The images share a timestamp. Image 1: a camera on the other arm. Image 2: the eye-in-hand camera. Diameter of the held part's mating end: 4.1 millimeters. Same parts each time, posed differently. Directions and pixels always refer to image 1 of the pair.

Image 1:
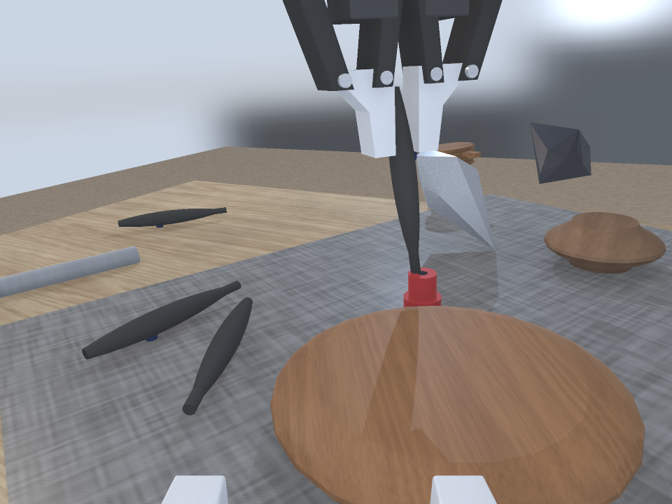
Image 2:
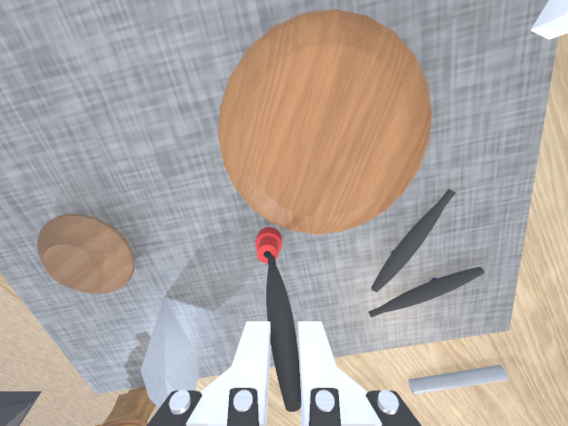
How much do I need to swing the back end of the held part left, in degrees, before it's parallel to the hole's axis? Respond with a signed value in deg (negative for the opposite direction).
-6

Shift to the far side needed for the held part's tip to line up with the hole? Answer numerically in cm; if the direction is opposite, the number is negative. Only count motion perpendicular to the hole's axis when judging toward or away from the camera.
-0.1

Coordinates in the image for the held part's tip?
(415, 271)

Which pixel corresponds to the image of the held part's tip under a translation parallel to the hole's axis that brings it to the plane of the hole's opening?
(415, 272)

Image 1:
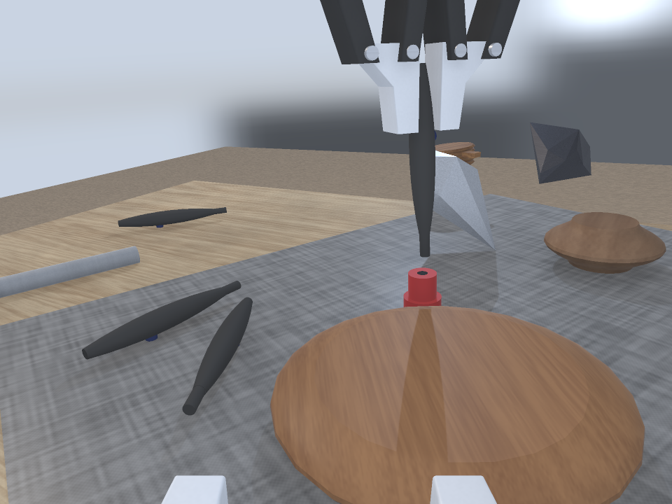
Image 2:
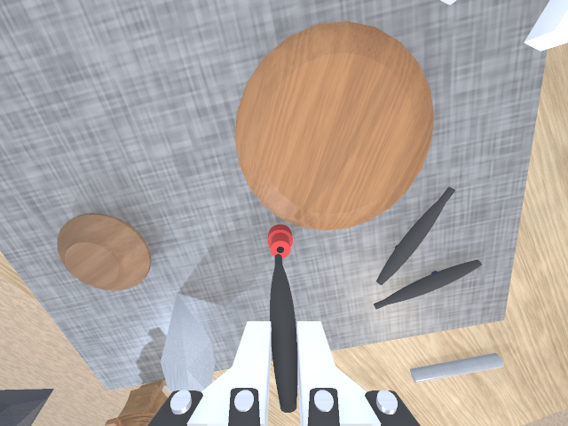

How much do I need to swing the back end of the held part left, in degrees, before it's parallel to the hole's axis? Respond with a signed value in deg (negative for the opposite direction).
-2

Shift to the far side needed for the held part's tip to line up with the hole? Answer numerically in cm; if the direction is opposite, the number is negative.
-0.1

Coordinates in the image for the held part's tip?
(425, 255)

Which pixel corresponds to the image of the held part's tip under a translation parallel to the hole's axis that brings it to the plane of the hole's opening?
(424, 272)

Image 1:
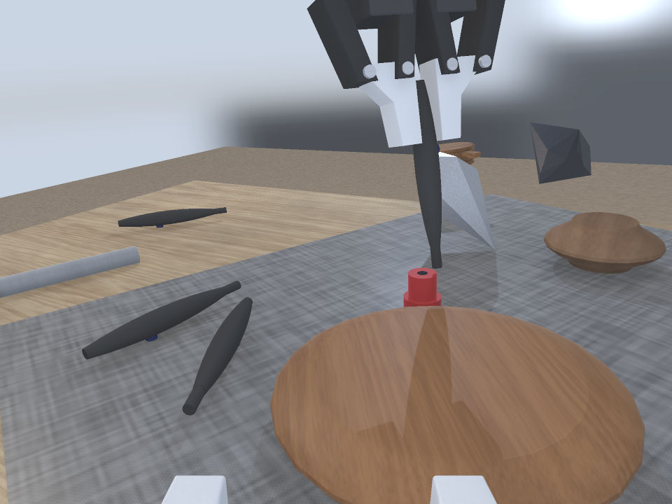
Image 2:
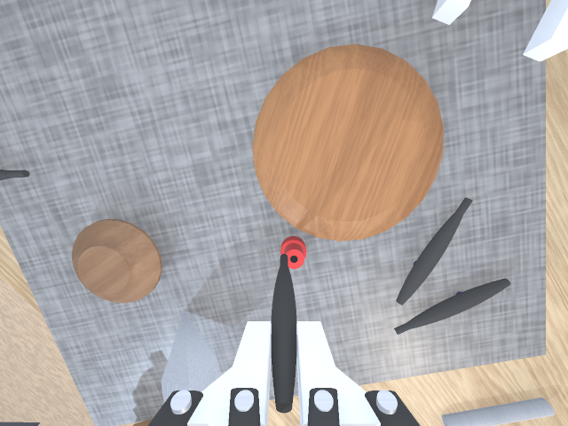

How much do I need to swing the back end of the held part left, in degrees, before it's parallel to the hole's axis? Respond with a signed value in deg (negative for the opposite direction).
-6

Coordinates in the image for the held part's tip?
(437, 267)

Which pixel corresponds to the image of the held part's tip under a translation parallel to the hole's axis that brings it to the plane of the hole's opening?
(437, 272)

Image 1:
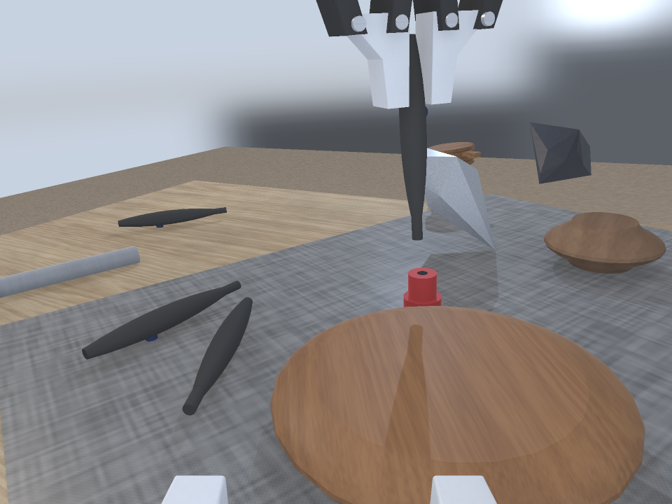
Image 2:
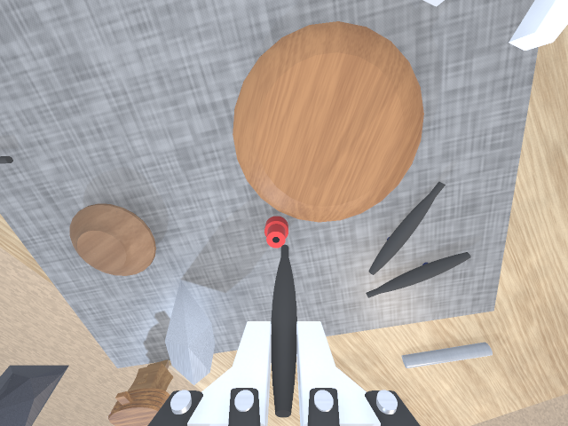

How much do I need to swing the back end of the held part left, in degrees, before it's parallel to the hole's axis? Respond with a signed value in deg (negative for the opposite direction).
-2

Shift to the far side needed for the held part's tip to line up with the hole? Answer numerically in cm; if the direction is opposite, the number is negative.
0.7

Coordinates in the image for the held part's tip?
(417, 239)

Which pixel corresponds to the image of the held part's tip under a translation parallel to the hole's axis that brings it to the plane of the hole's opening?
(417, 280)
